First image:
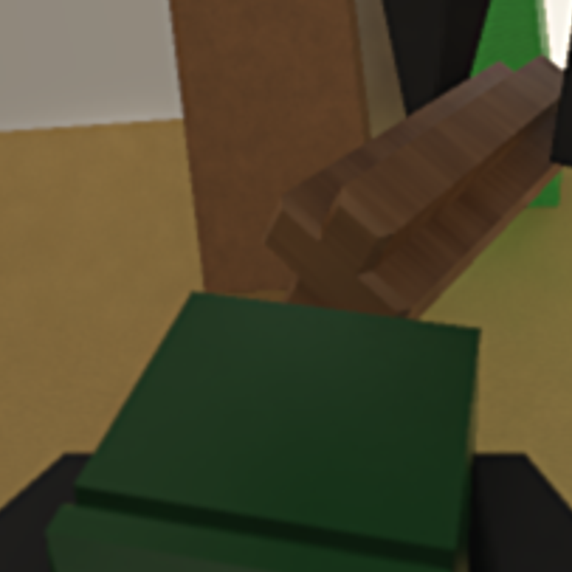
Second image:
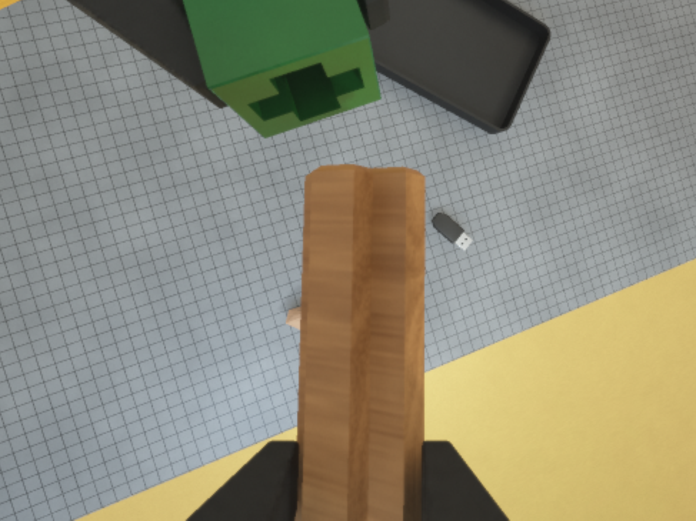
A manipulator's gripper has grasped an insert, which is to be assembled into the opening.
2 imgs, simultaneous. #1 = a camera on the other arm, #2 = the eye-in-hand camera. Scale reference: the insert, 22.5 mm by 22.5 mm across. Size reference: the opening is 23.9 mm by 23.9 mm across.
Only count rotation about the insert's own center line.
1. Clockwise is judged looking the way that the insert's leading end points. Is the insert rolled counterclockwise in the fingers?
Yes
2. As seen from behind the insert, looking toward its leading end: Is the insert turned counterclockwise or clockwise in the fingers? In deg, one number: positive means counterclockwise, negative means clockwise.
25.0
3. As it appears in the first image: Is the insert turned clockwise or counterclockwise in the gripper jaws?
Clockwise
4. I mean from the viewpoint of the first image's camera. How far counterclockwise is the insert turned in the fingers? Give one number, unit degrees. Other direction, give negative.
-25.0
